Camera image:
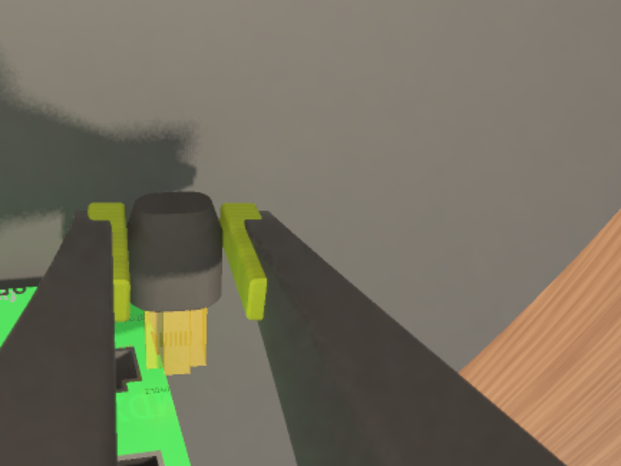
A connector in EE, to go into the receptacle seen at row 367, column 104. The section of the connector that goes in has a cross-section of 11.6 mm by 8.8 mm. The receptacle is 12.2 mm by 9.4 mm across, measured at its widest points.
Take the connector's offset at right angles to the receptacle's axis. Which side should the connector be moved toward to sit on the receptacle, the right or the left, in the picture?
left
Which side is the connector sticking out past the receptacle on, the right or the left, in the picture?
right
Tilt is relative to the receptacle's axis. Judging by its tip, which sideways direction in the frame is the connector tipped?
Right
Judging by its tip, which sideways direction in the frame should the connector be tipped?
Left
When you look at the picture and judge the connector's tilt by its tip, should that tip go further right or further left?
The tip should go further left.
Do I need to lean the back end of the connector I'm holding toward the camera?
Yes.
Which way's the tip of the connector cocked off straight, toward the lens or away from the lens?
Toward
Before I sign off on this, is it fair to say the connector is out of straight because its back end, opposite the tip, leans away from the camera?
Yes
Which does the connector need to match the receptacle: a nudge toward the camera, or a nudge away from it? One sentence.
It needs a nudge toward the camera.
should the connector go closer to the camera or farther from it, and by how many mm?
closer to the camera, 2 mm
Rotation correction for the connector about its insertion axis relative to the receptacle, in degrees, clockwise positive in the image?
-10
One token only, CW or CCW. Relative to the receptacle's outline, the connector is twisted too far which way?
CW
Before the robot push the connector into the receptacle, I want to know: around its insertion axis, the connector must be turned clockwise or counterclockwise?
Counterclockwise
